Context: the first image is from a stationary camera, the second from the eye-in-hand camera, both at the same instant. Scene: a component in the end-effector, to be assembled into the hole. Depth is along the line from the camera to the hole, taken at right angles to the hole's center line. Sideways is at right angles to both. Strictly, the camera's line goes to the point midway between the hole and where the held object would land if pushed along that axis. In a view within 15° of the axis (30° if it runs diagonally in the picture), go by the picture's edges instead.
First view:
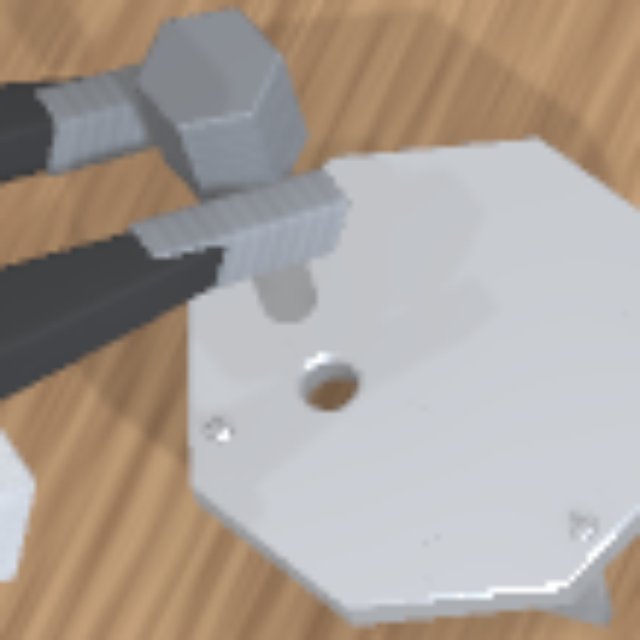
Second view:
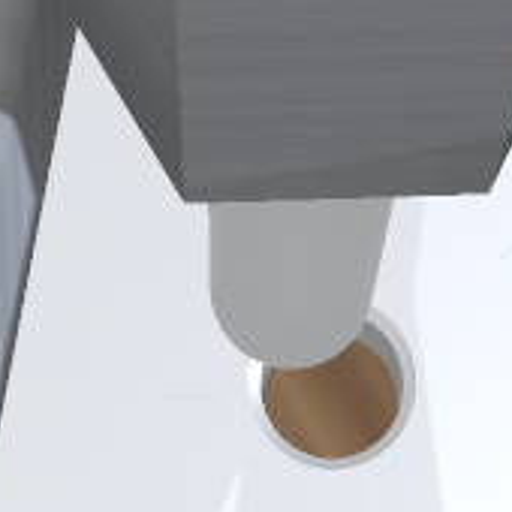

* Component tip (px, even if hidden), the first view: (289, 300)
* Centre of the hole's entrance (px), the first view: (329, 383)
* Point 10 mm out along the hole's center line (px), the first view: (319, 354)
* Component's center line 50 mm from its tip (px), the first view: (233, 140)
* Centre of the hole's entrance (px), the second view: (332, 380)
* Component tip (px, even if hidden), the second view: (291, 286)
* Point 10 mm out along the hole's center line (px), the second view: (336, 341)
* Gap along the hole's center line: 24.9 mm
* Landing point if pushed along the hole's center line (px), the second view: (286, 391)
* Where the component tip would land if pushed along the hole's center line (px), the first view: (315, 373)
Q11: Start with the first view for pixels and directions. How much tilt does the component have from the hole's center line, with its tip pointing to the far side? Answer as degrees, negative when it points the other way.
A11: 1
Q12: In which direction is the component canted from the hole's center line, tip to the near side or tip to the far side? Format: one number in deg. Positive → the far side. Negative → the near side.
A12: 1
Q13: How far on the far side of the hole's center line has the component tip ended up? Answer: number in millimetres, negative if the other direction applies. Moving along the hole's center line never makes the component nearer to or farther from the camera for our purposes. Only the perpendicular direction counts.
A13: 2.6
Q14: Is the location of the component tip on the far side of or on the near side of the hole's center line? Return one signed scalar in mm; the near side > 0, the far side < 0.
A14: -2.6
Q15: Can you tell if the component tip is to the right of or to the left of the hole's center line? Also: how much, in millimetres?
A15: Left, 1.6 mm
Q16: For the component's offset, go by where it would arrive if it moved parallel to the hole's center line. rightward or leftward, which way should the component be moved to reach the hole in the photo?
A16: rightward
